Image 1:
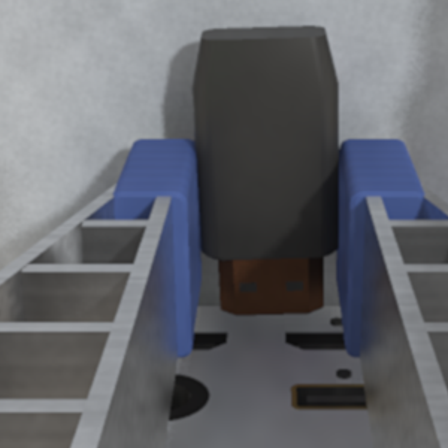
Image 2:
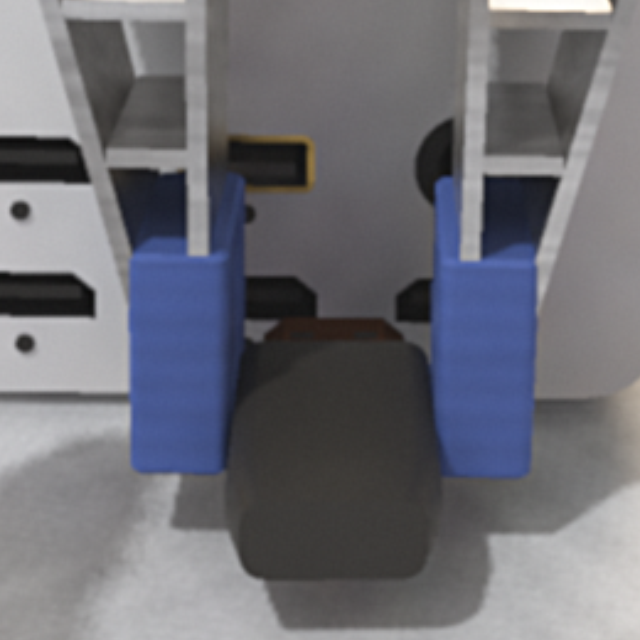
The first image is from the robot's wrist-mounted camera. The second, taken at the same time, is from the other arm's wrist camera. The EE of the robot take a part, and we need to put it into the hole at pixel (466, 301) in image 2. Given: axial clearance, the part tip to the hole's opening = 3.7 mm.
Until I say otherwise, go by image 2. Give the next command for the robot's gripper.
Shift the part 13.4 mm to the right and 2.0 mm toward the viewer. Then guide it straight in.
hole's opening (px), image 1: (173, 341)
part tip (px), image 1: (272, 308)
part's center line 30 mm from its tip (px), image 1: (265, 91)
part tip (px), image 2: (333, 337)
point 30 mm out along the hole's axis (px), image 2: (480, 448)
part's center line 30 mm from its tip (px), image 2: (333, 493)
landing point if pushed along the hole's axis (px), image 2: (334, 321)
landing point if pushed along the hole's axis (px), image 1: (272, 332)
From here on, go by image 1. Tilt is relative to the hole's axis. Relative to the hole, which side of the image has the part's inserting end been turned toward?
Right
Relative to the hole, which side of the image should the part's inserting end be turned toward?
Left
